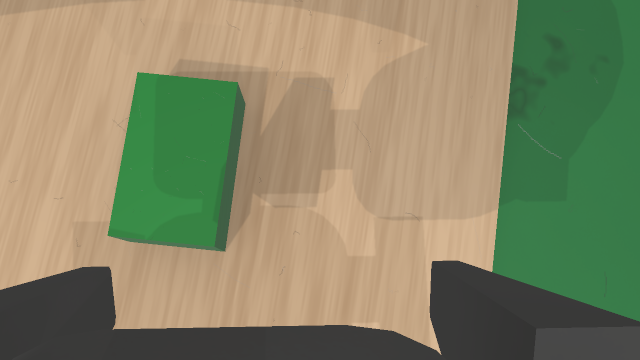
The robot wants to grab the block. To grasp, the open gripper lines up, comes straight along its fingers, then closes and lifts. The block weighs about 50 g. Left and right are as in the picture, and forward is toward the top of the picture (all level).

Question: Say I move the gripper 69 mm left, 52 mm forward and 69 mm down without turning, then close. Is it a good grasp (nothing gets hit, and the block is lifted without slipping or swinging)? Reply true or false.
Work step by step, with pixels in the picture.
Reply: Open fingertips: [11, 156] and [213, 154]
Their height above the table: 7 mm
Way in: a finger hits the block at [217, 181].
Answer: false
